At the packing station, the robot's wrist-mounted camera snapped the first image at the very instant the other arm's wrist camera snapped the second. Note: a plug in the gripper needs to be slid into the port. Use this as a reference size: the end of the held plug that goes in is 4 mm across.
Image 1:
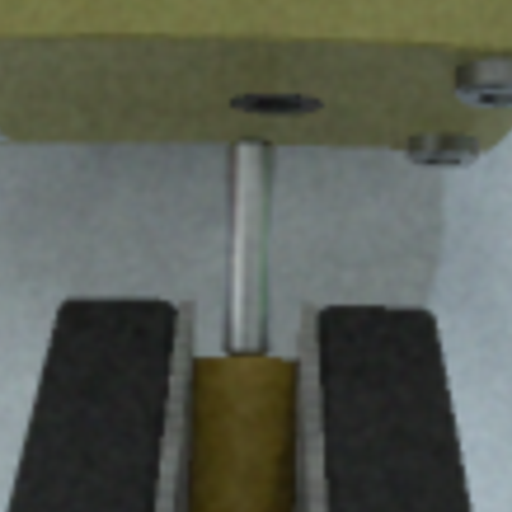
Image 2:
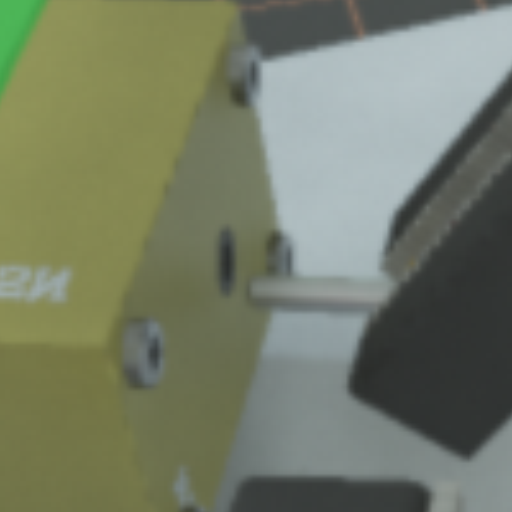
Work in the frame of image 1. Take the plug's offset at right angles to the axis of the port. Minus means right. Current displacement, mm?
2 mm
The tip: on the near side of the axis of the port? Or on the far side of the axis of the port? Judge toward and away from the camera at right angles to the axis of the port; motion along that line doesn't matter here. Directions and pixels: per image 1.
far side
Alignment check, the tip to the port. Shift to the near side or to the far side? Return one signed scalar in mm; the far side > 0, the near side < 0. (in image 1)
-2
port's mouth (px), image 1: x=276, y=104
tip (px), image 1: x=252, y=141
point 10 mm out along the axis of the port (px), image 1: x=273, y=225
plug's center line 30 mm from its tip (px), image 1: x=241, y=503
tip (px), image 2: x=250, y=291
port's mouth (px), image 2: x=226, y=261
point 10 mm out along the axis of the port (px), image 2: x=316, y=266
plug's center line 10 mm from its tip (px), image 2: x=340, y=295
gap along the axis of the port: 3 mm
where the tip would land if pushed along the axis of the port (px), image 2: x=226, y=289
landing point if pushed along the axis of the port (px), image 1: x=252, y=109
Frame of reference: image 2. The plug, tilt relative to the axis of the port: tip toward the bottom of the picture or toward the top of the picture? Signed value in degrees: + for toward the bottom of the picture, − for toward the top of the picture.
0
